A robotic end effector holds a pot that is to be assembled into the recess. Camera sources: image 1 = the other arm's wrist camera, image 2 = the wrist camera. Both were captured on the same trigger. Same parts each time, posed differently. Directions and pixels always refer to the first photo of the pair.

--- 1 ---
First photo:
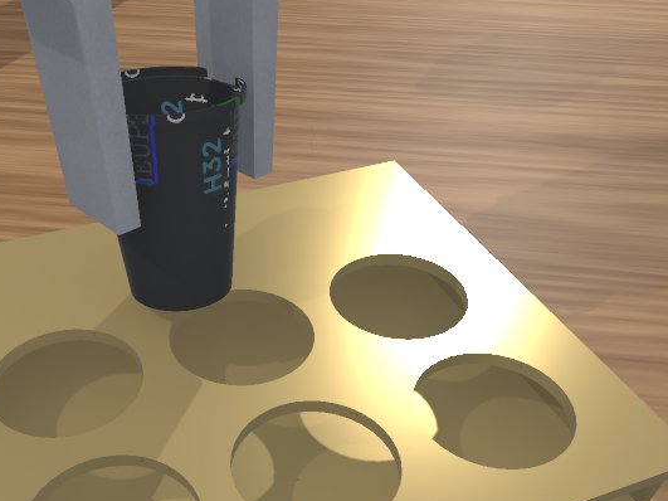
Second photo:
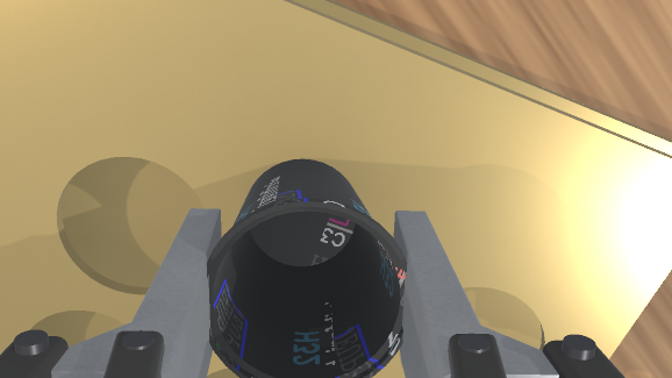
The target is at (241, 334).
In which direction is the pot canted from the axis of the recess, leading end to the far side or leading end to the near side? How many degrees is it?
8 deg to the near side

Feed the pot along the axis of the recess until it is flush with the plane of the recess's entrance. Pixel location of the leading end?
(182, 295)

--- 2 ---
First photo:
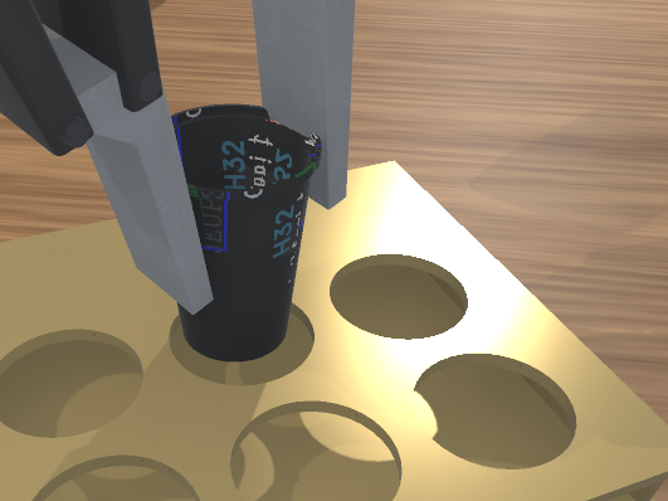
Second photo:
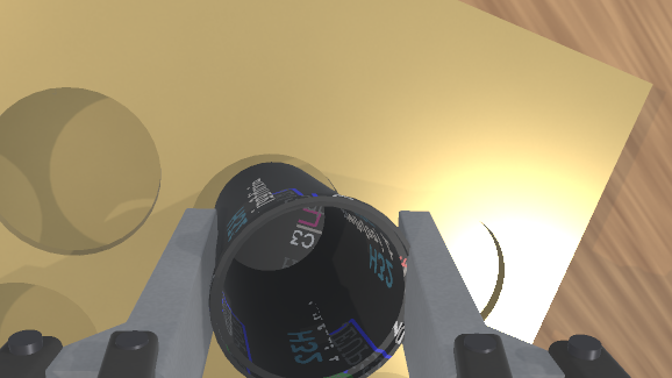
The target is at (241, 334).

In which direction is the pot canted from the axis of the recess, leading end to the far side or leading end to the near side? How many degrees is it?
0 deg

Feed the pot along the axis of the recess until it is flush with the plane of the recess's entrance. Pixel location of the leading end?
(234, 327)

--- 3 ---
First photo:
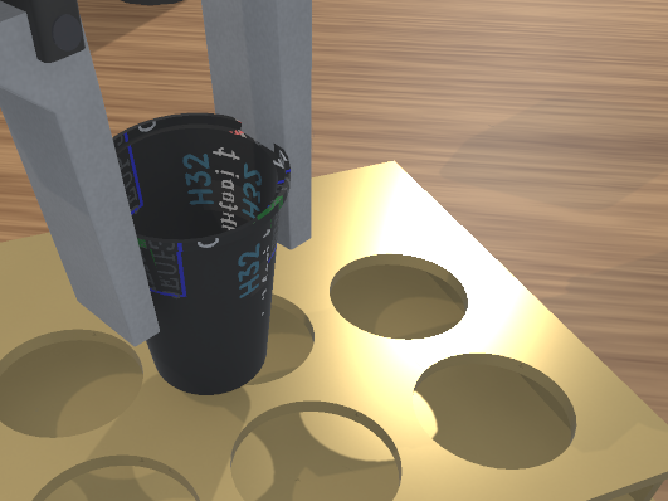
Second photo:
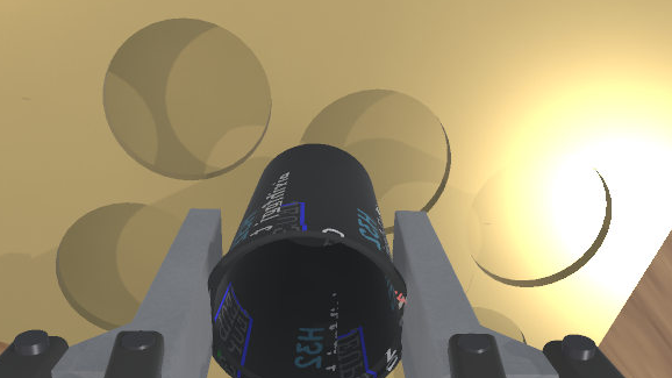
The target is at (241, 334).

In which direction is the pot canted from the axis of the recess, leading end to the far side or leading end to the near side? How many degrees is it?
7 deg to the far side

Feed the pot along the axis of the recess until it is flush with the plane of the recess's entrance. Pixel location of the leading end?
(211, 370)

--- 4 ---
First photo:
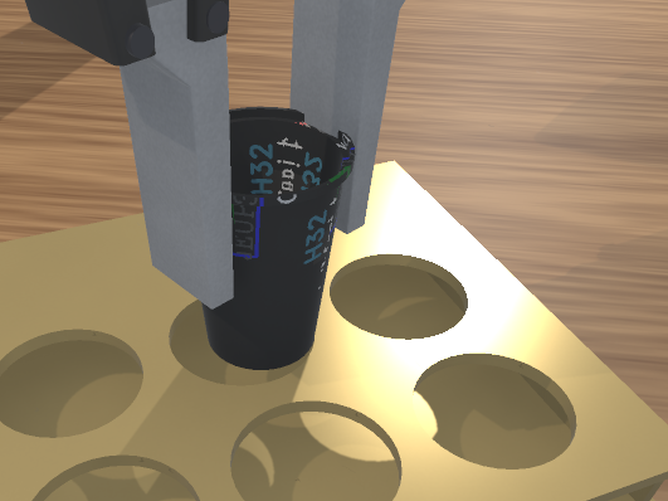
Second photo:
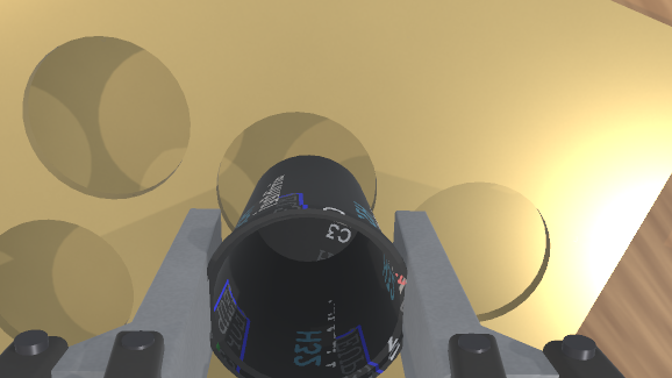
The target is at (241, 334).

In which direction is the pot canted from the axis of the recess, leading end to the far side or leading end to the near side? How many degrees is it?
0 deg

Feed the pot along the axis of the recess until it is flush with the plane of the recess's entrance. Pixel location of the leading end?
(260, 338)

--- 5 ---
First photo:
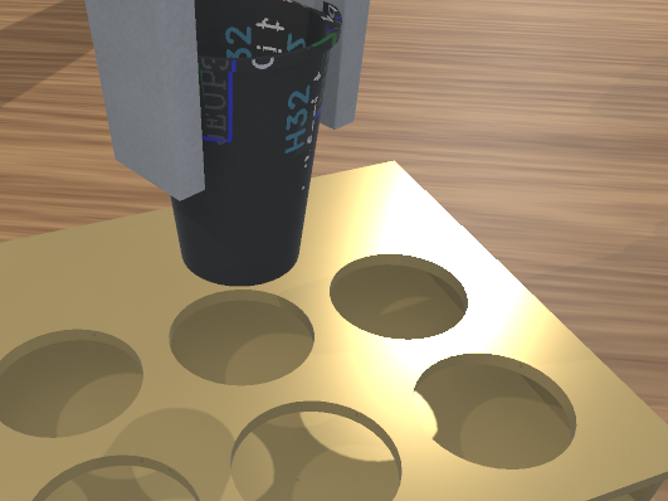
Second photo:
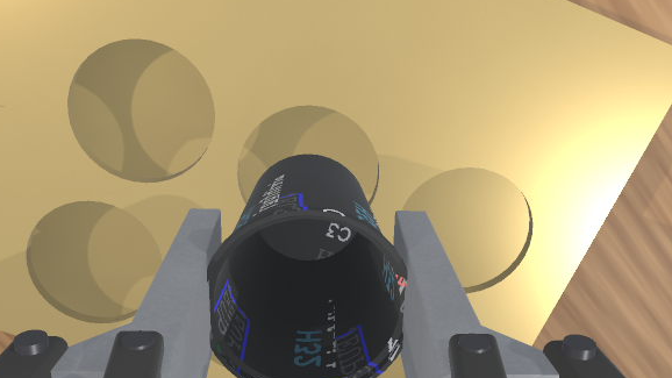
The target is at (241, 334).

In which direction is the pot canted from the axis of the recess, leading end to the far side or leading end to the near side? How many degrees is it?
0 deg

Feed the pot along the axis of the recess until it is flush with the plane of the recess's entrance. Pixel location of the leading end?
(241, 334)

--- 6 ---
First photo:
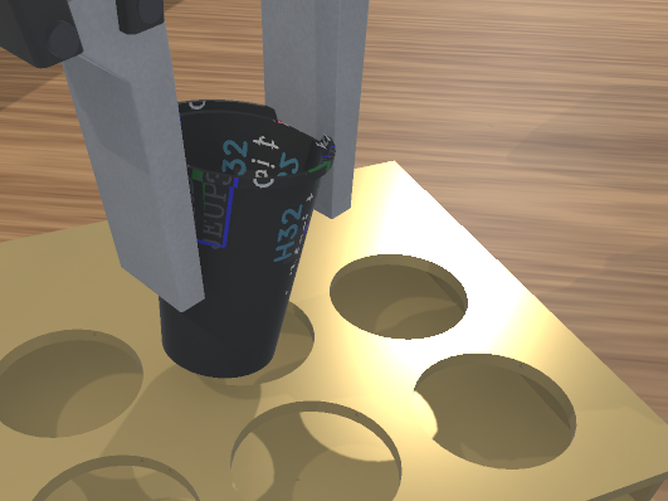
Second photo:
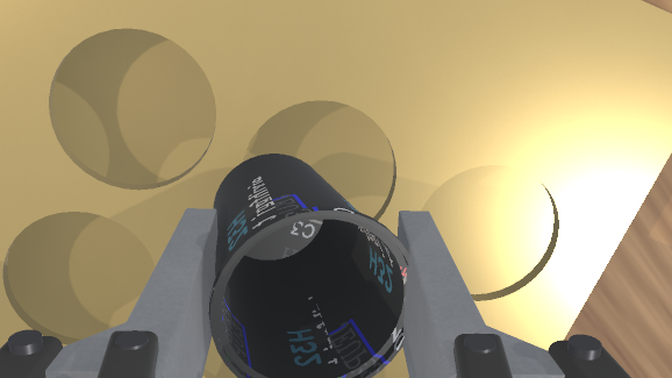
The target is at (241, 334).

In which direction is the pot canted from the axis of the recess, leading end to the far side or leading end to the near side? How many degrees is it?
5 deg to the near side

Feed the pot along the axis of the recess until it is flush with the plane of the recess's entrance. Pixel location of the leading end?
(220, 365)
